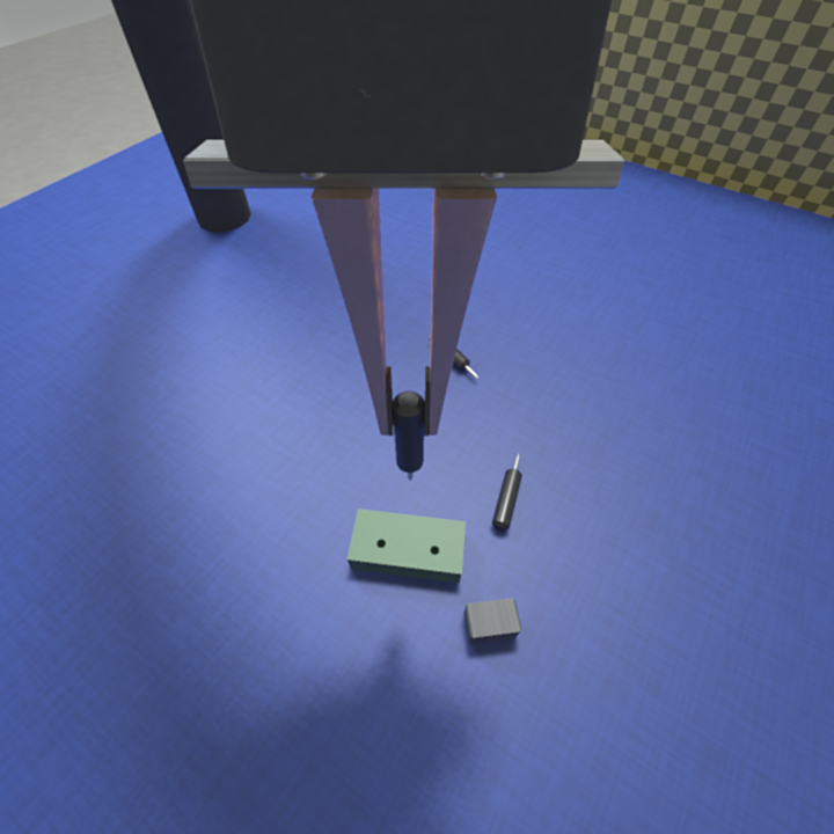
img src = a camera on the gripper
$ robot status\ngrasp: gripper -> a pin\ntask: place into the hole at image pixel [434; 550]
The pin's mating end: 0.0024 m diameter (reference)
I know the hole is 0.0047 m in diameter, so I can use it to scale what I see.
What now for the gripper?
Move the pin 12 mm to the right. Then guide it straight in.
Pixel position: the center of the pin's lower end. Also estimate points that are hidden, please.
(410, 480)
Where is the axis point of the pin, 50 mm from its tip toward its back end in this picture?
(408, 402)
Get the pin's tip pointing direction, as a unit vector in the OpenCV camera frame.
[0.00, 0.59, 0.81]
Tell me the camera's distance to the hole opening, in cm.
25.7 cm
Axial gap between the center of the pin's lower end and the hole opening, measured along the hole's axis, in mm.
73 mm
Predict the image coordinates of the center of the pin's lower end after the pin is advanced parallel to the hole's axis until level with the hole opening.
(411, 549)
